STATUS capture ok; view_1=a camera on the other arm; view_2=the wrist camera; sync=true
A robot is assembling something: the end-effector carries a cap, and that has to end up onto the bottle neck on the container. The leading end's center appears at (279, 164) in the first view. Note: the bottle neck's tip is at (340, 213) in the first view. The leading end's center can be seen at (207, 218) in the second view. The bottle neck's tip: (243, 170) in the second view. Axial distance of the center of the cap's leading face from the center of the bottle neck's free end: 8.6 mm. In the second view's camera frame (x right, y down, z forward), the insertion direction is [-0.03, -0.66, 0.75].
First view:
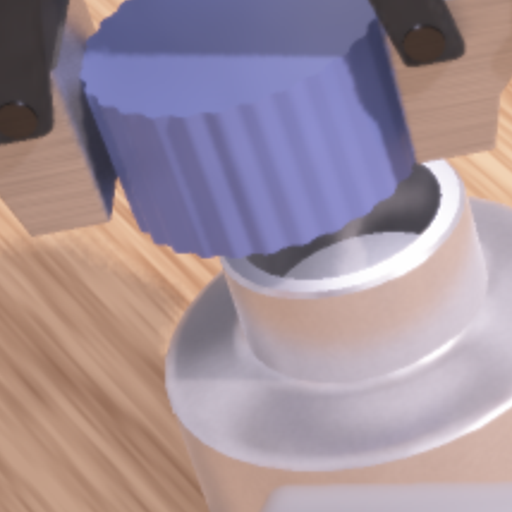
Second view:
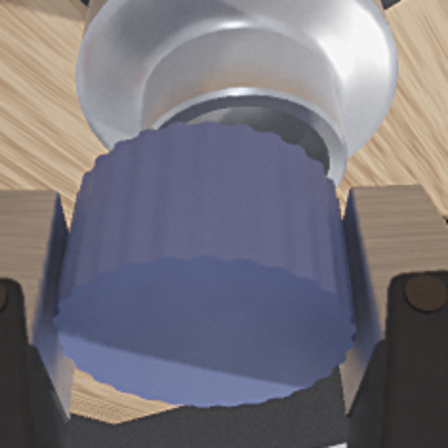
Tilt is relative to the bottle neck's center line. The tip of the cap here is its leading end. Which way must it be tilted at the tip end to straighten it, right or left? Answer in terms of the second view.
left
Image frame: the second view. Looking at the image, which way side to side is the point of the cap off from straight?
Right
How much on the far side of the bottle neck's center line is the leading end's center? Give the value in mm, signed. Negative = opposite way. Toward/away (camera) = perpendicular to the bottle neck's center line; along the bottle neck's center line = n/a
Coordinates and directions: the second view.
-0.2
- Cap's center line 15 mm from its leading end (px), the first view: (242, 60)
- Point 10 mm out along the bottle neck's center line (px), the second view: (246, 225)
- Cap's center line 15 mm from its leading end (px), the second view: (204, 312)
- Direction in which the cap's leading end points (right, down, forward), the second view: [0.01, -0.64, 0.77]
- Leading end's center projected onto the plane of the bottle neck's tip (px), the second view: (206, 171)
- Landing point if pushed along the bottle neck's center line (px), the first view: (297, 221)
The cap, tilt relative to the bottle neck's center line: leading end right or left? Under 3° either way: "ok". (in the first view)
ok
